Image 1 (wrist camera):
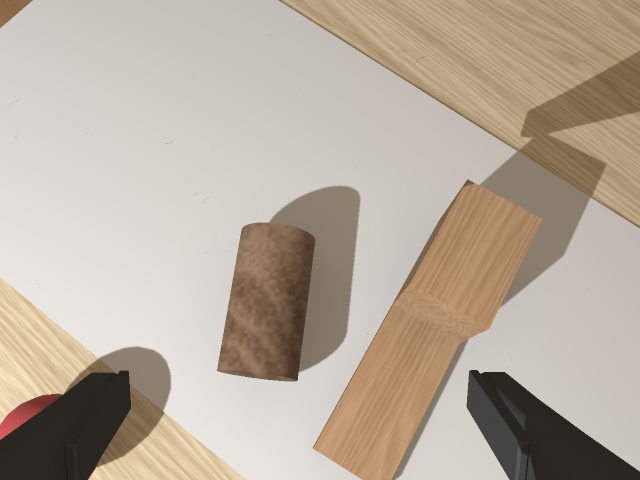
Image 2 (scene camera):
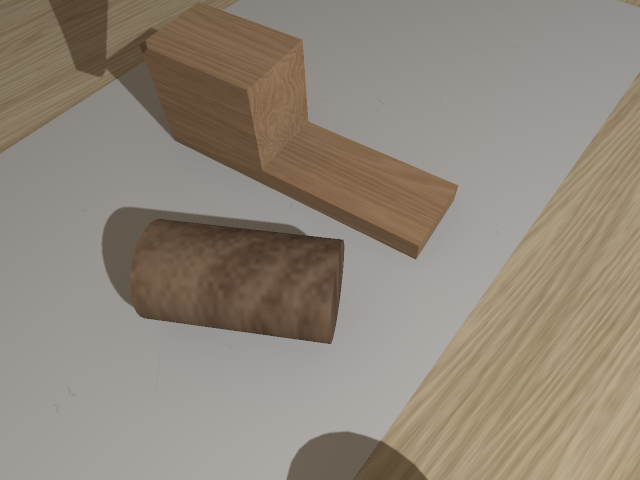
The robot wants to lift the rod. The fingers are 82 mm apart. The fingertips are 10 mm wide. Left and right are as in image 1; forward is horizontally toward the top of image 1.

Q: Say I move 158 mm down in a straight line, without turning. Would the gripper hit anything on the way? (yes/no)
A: yes
